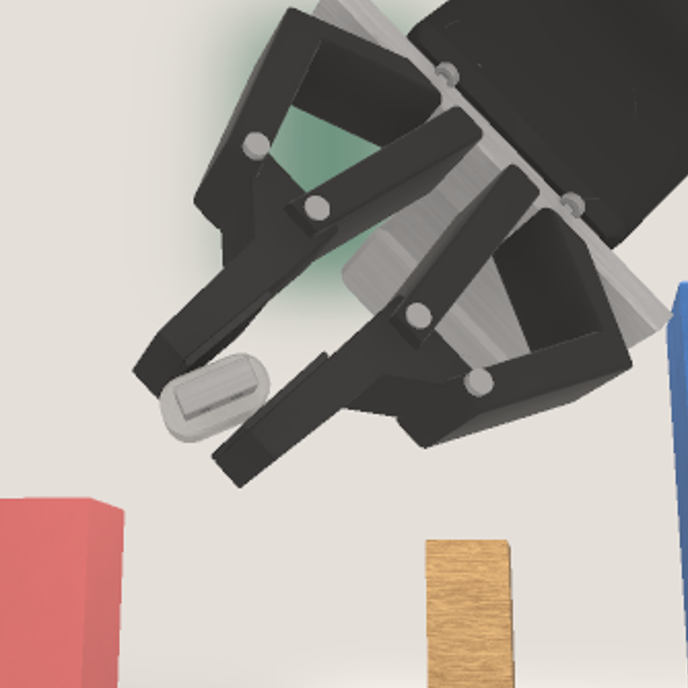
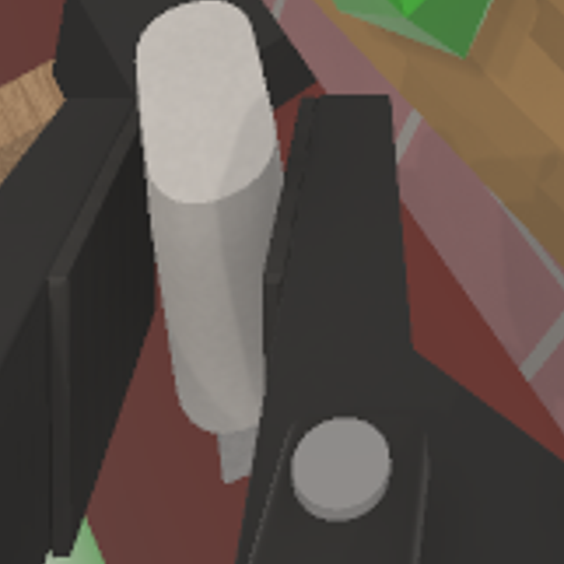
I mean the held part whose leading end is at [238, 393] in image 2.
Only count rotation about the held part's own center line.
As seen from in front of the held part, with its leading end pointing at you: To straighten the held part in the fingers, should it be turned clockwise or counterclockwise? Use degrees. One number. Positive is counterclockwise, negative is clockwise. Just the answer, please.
19
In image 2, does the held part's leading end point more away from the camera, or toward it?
Away
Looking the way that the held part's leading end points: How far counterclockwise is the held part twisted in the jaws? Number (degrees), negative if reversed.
19
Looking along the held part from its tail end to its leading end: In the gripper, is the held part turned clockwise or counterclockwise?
Counterclockwise
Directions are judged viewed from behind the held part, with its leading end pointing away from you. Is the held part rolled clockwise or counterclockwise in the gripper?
Counterclockwise
